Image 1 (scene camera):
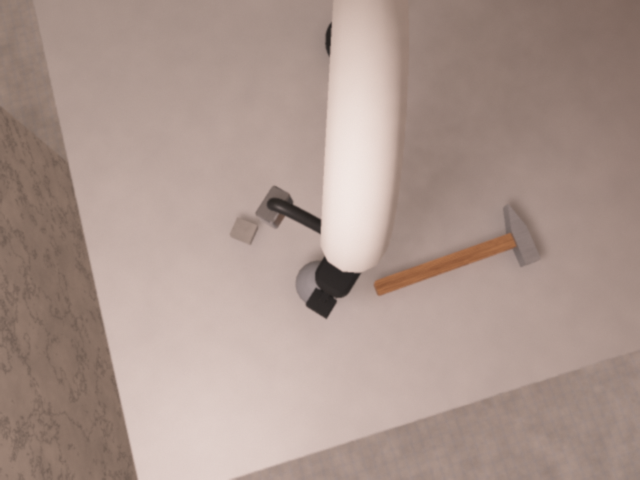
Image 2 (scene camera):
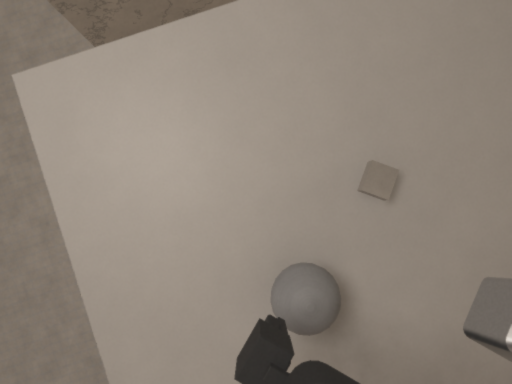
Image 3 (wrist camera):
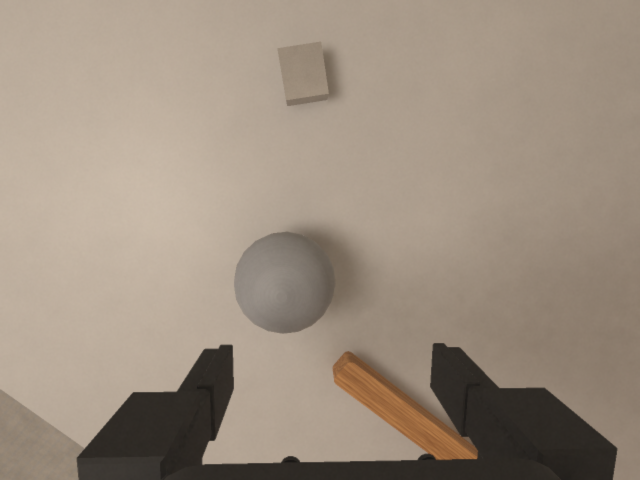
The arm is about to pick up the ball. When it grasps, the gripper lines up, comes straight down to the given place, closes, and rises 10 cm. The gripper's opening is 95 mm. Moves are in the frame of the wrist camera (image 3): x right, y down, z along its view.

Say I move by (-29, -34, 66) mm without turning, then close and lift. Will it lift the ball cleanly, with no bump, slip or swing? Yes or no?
Yes

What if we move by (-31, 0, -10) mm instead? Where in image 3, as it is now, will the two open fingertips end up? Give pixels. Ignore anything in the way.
(157, 375) and (369, 373)

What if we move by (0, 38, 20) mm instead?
(243, 423) and (419, 420)

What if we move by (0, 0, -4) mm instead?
(231, 370) and (433, 368)

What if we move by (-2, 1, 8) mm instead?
(232, 363) and (421, 362)

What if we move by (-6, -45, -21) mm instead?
(205, 276) and (431, 277)

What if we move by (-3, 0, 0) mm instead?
(227, 367) and (424, 365)

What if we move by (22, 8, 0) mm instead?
(280, 383) and (476, 381)

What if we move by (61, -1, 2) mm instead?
(362, 364) and (554, 362)
